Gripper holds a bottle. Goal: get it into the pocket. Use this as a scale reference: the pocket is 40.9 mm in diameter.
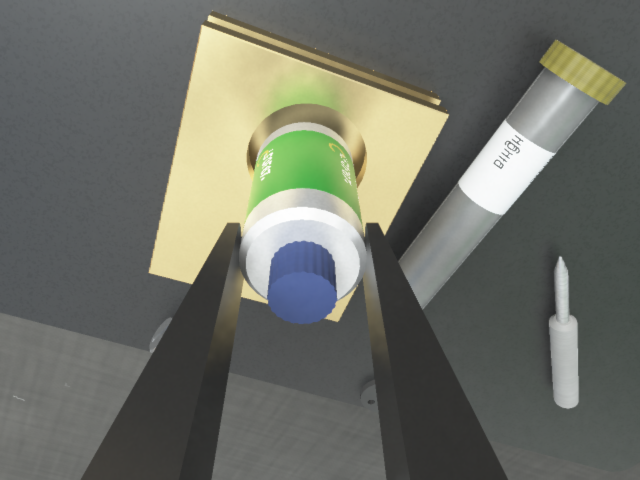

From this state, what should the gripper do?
It's lined up and straight, so slide it straight in.
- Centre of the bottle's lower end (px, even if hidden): (304, 165)
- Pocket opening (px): (306, 161)
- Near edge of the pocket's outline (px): (308, 103)
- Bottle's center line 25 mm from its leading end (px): (304, 203)
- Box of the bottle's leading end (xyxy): [262, 125, 346, 201]
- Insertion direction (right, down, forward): [0.00, -0.59, 0.81]
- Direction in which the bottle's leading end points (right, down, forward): [0.00, -0.59, 0.81]

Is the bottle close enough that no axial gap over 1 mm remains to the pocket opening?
Yes
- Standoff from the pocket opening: 0.2 mm
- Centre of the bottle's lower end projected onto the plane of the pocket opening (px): (304, 165)
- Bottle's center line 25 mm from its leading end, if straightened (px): (303, 203)
